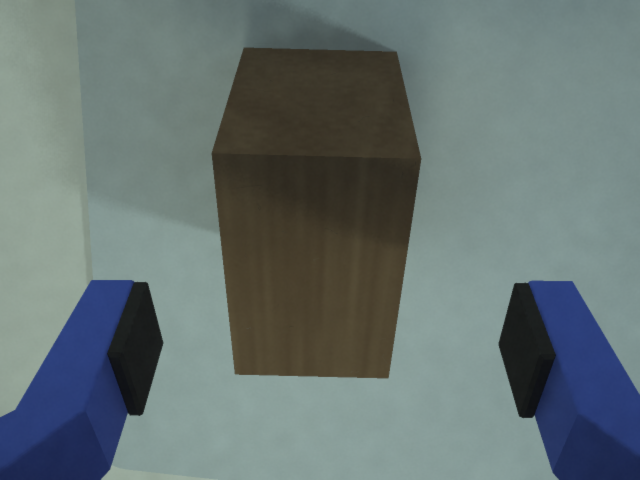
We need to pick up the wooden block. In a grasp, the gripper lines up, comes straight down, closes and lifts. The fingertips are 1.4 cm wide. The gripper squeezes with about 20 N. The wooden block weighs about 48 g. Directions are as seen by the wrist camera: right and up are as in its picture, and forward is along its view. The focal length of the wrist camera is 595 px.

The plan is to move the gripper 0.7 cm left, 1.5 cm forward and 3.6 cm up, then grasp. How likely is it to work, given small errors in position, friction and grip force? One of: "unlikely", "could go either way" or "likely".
likely

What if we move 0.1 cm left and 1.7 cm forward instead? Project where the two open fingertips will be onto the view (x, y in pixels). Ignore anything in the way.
(179, 301) and (473, 301)

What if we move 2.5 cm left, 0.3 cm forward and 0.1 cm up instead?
(8, 305) and (344, 306)

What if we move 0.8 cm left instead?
(106, 312) and (453, 313)

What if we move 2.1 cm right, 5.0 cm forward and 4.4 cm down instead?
(301, 469) and (527, 470)

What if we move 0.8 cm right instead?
(207, 312) and (555, 313)

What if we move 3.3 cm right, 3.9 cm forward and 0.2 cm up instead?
(352, 280) and (598, 281)

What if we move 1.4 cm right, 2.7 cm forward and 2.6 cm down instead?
(264, 423) and (535, 425)
